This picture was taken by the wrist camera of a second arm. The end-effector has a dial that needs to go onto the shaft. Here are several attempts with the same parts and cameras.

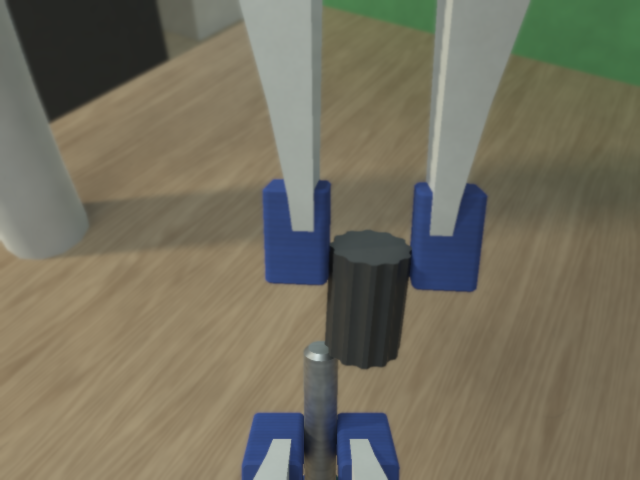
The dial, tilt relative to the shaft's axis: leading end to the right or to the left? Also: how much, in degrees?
left, 2°
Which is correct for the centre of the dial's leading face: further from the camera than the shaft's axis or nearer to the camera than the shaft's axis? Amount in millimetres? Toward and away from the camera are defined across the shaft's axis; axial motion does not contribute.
0 mm
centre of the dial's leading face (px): (362, 344)
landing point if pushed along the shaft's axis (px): (361, 349)
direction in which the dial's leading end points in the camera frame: [-0.04, 0.91, 0.42]

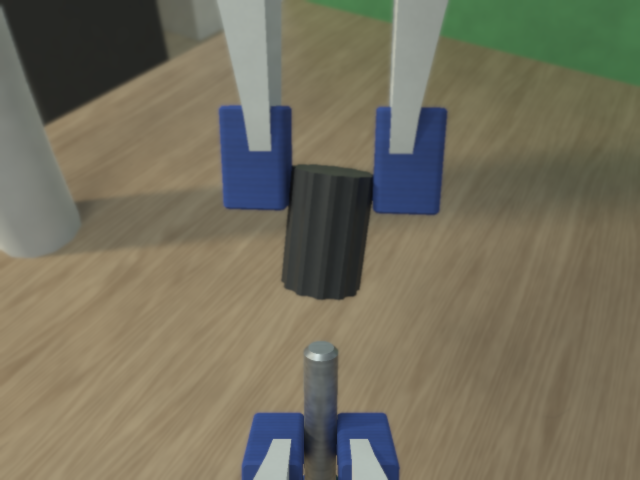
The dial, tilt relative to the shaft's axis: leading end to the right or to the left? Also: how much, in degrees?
left, 6°
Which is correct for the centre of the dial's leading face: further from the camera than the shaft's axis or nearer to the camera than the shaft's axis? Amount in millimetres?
nearer, 1 mm
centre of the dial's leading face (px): (320, 284)
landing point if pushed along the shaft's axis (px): (320, 350)
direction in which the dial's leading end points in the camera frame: [-0.11, 0.96, 0.26]

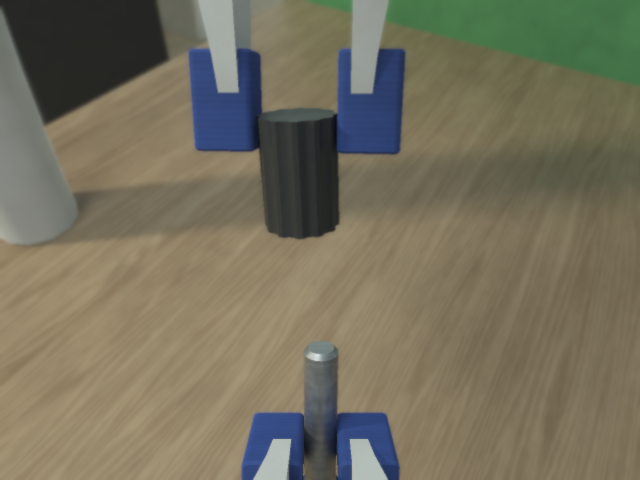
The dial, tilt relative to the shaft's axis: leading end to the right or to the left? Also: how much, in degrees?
right, 2°
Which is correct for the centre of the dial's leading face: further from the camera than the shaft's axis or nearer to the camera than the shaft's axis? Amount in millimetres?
further, 8 mm
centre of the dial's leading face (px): (302, 224)
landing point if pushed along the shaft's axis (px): (303, 327)
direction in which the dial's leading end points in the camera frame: [0.03, 0.91, 0.41]

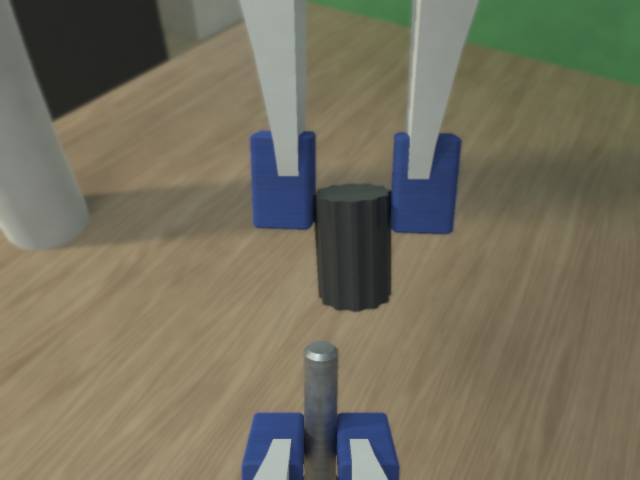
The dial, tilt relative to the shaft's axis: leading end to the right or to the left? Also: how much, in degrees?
right, 3°
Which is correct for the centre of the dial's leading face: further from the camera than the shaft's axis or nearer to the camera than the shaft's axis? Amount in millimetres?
further, 6 mm
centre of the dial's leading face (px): (354, 295)
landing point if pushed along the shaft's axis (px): (353, 334)
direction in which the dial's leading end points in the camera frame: [0.05, 0.94, 0.33]

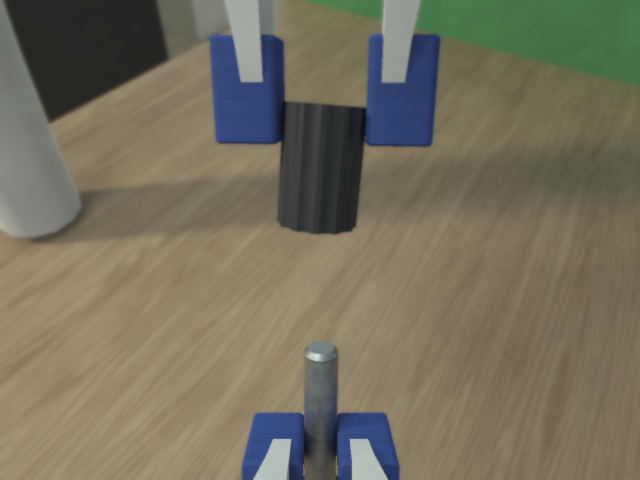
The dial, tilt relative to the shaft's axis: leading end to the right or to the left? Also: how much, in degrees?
left, 4°
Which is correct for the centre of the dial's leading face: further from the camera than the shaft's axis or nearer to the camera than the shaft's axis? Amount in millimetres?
further, 2 mm
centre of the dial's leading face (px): (316, 223)
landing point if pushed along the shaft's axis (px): (316, 341)
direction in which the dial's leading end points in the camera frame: [-0.07, 0.96, 0.29]

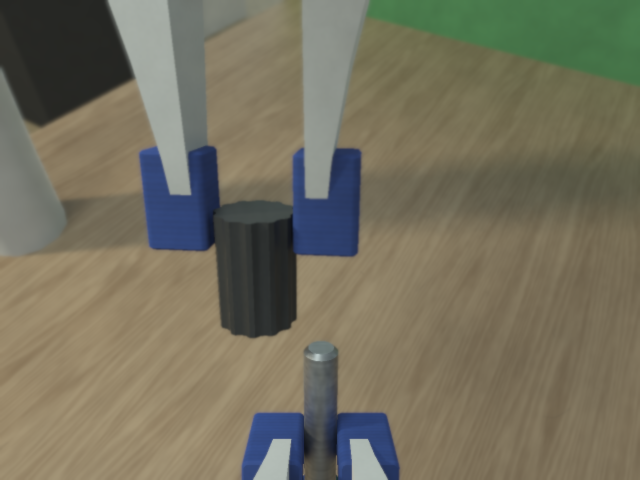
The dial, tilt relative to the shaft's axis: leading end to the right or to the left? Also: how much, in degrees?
0°
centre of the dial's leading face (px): (258, 317)
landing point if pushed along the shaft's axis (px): (259, 348)
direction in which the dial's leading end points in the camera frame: [-0.01, 0.94, 0.34]

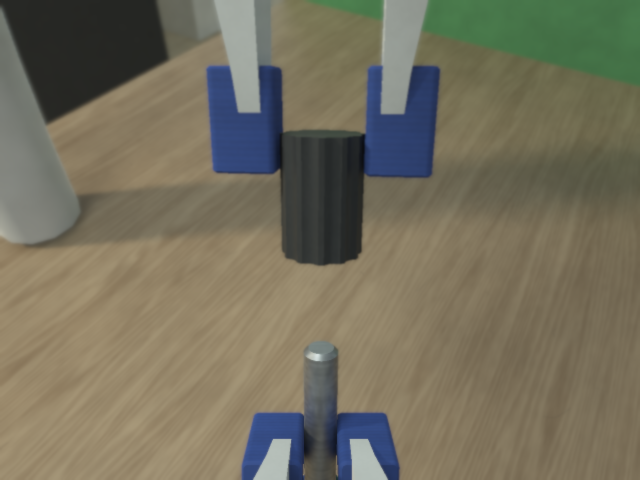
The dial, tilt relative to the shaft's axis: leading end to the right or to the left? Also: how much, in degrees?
0°
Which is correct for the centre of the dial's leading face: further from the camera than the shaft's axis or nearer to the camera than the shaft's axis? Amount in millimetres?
0 mm
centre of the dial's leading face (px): (321, 251)
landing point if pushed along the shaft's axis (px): (321, 347)
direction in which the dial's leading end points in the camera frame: [-0.01, 0.95, 0.31]

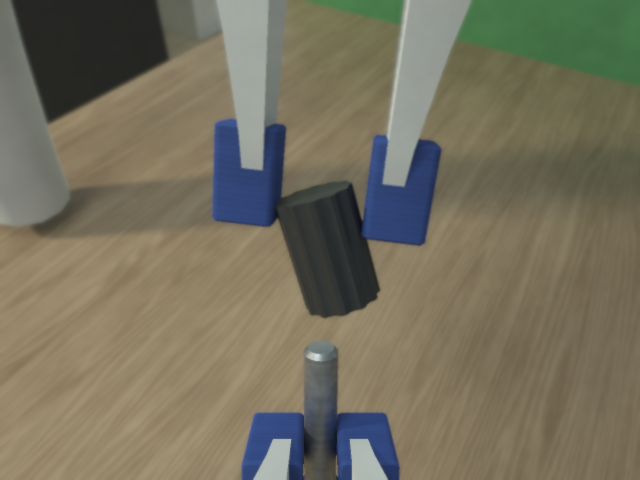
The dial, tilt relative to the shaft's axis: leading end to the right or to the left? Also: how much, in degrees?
right, 16°
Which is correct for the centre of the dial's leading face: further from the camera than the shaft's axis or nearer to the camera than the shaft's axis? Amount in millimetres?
further, 1 mm
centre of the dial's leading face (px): (343, 298)
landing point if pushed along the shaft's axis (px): (342, 345)
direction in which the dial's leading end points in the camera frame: [0.27, 0.92, 0.28]
